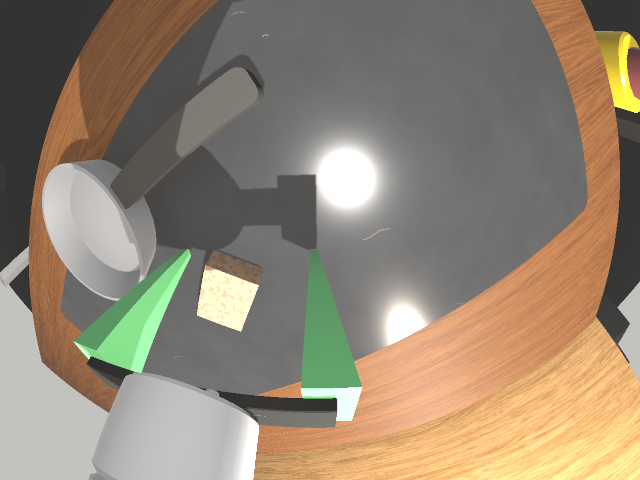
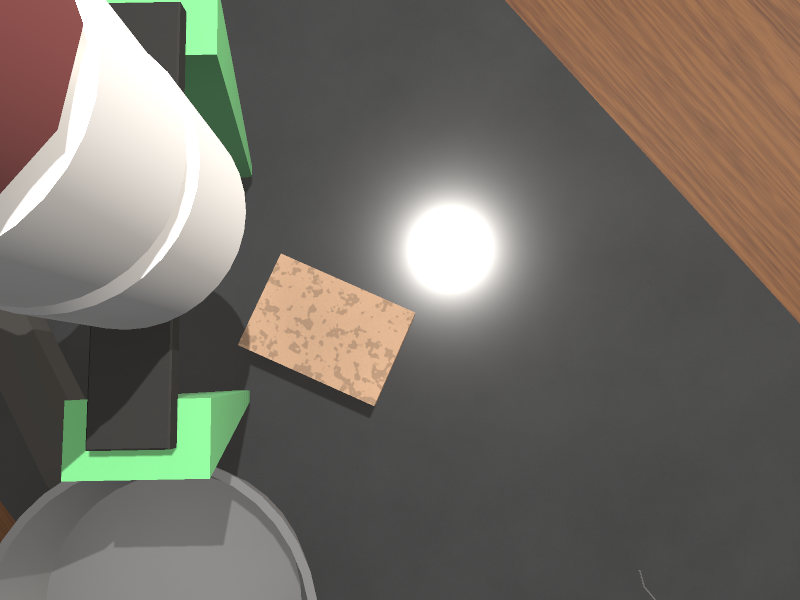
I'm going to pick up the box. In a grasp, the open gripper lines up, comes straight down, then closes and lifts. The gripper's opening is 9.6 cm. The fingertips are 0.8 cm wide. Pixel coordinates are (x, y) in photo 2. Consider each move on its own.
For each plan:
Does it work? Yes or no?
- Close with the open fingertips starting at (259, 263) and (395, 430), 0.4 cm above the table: Yes
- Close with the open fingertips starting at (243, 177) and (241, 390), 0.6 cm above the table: No
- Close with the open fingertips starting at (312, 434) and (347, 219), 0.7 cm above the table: Yes
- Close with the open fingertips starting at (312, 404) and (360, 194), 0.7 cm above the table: Yes
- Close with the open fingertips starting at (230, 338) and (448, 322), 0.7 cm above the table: Yes
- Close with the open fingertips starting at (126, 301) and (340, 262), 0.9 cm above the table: No
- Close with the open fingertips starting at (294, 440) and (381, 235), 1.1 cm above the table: Yes
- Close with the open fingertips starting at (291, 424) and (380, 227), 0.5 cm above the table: Yes
